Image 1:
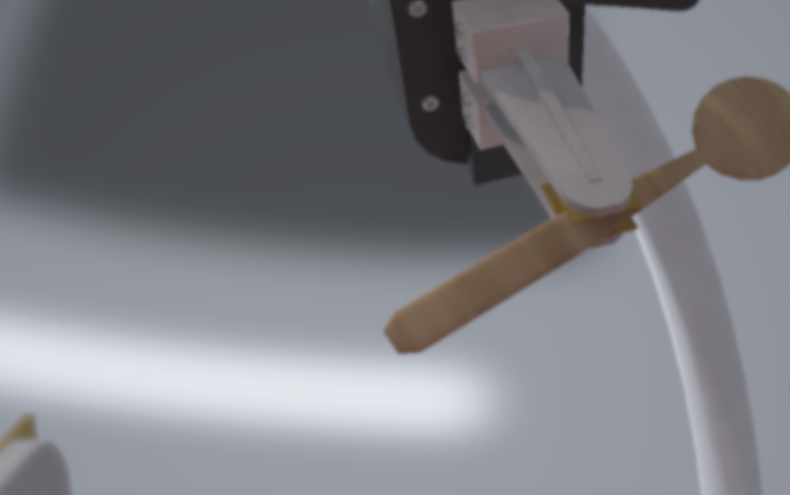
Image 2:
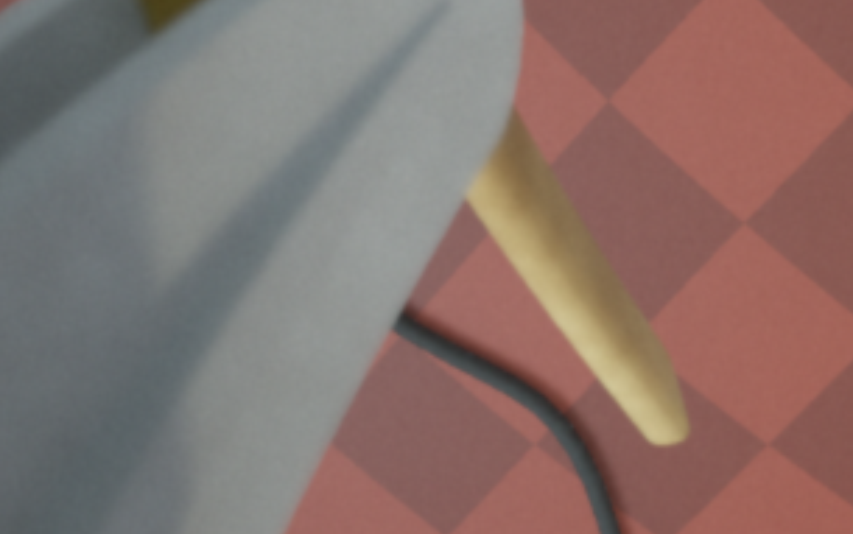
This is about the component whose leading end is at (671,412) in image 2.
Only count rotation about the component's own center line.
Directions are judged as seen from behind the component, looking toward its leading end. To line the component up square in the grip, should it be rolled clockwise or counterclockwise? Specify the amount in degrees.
Clockwise, 27°
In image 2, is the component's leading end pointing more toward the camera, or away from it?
Away
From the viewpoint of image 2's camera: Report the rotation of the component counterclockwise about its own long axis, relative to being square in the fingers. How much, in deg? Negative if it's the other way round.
27
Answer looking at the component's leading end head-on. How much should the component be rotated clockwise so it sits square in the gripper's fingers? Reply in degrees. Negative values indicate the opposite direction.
-27
